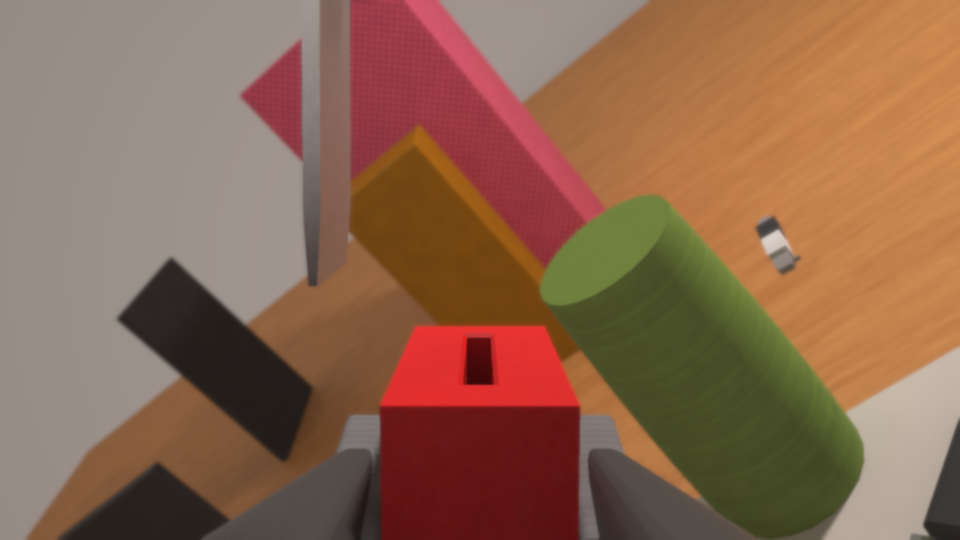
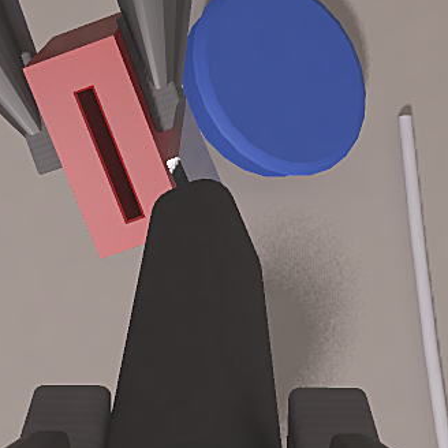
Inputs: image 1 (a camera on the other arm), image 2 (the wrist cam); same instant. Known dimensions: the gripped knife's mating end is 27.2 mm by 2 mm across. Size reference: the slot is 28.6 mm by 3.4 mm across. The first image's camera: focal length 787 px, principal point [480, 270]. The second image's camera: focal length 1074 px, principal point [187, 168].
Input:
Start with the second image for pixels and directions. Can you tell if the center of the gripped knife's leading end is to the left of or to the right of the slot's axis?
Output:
right
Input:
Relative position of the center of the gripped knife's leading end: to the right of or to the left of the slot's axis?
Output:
right
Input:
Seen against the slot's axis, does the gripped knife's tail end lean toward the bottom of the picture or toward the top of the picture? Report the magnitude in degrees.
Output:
0 degrees
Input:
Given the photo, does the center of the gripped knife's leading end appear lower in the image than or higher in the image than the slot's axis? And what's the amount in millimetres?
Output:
2 mm higher
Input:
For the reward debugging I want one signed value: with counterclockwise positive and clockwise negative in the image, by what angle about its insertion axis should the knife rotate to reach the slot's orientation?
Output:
-2°
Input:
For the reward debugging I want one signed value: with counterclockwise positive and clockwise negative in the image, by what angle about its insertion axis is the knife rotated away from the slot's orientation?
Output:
2°
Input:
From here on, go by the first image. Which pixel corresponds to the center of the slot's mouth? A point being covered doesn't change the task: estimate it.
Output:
[478, 355]
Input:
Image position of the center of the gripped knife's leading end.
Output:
[329, 273]
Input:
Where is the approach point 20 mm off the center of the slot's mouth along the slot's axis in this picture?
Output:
[478, 195]
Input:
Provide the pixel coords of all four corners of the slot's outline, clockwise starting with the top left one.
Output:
[466, 333], [490, 333], [494, 383], [462, 383]
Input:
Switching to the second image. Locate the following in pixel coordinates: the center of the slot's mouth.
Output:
[109, 155]
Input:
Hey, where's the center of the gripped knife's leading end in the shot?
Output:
[209, 159]
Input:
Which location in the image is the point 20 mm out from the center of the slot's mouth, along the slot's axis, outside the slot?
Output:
[101, 181]
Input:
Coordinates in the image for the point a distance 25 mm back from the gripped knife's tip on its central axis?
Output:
[208, 196]
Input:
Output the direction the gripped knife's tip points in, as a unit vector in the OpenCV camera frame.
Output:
[0.03, -0.26, 0.97]
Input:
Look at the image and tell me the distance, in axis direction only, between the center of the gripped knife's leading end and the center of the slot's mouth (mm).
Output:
10
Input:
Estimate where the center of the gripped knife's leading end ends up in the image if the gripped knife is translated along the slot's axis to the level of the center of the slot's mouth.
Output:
[208, 147]
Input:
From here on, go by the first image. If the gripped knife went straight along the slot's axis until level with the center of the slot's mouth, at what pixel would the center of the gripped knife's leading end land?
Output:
[331, 346]
